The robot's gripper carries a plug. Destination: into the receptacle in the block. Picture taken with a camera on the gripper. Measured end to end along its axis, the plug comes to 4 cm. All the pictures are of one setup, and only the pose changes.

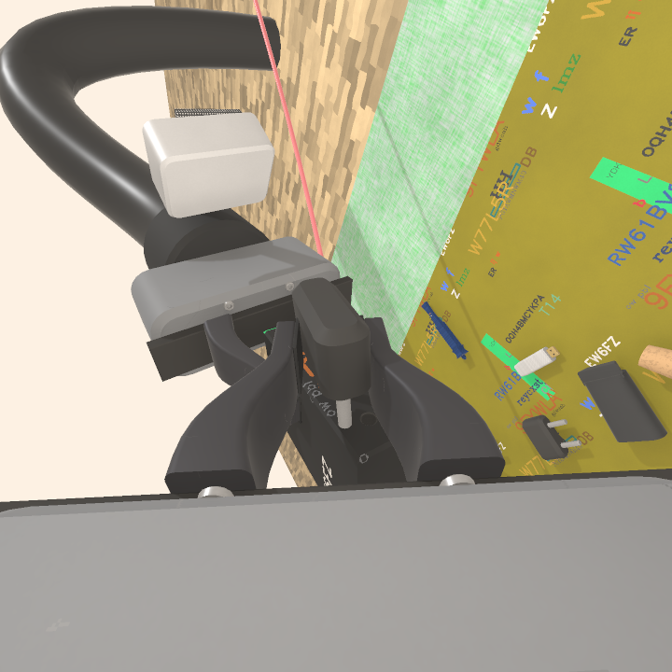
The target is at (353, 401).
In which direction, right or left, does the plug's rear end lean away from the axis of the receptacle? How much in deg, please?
Left, 2.9°
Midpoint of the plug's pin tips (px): (336, 404)
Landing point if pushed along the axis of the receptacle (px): (336, 407)

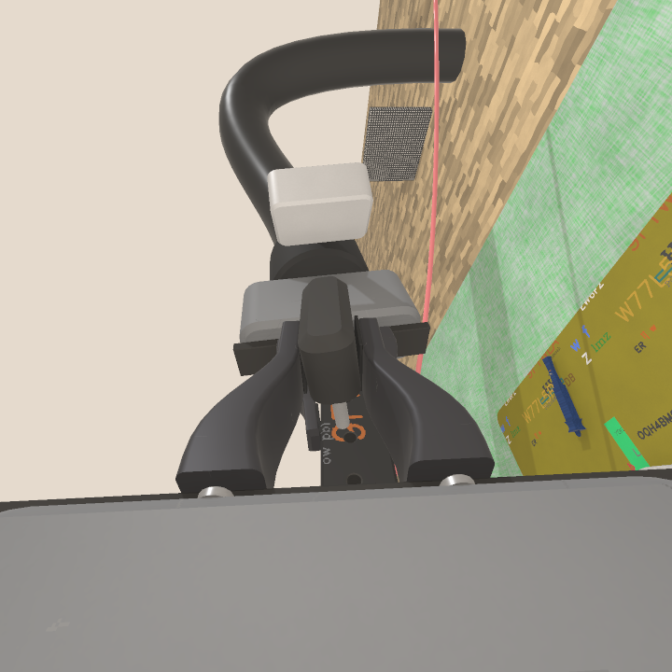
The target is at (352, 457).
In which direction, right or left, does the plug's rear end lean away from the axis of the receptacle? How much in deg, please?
Left, 6.0°
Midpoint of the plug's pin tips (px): (341, 403)
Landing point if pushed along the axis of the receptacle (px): (342, 449)

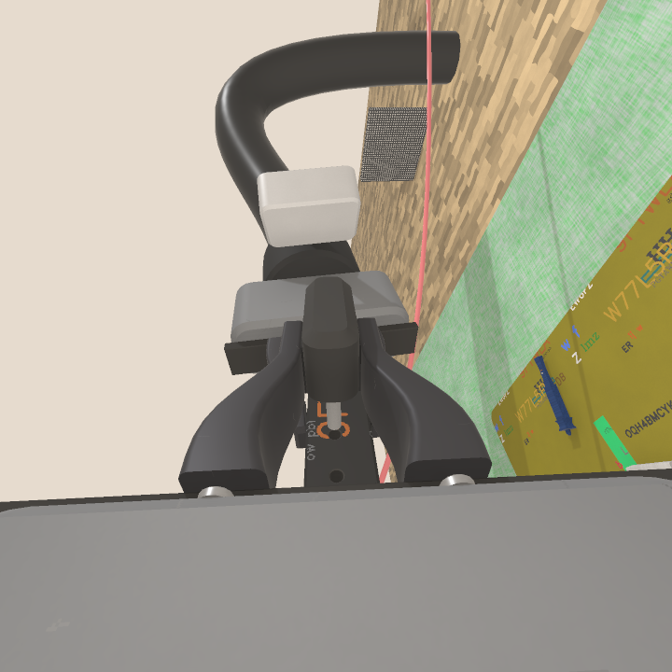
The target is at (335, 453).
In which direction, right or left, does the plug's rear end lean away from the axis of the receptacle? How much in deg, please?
0.0°
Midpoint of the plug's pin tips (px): (333, 404)
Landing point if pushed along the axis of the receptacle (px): (335, 453)

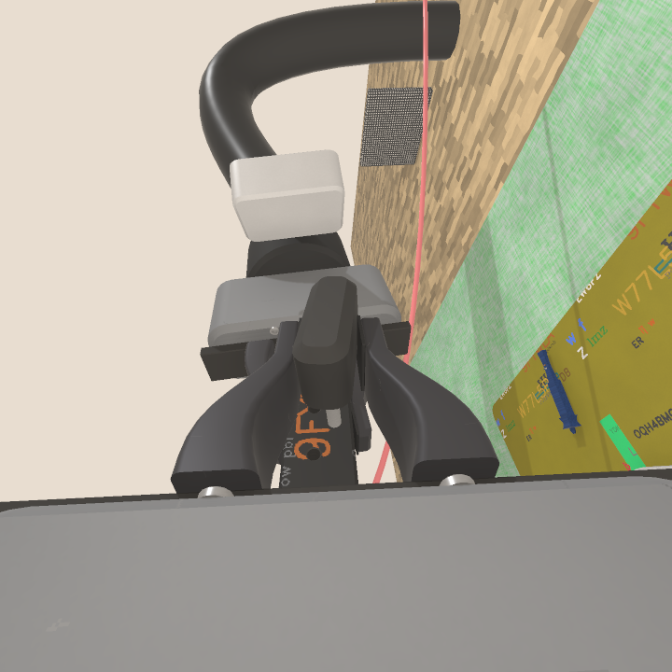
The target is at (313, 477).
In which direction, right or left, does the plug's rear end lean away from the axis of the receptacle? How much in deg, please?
Left, 2.6°
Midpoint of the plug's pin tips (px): (338, 400)
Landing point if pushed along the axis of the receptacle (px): (340, 436)
